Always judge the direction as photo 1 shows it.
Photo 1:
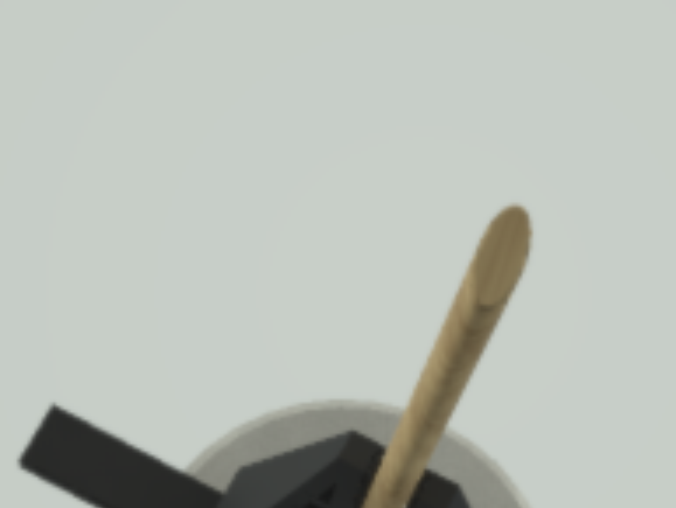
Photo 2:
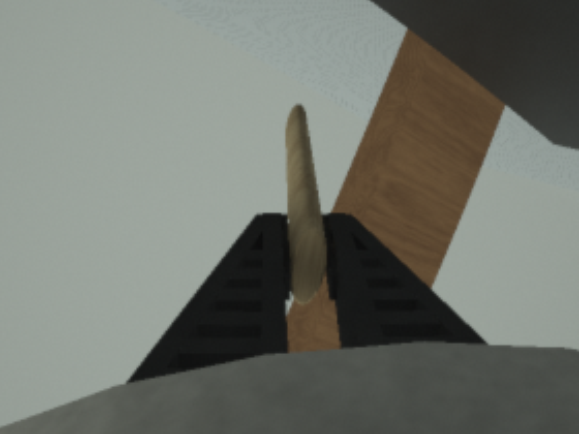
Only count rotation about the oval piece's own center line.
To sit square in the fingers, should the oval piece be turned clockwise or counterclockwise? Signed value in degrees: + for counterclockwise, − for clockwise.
-8
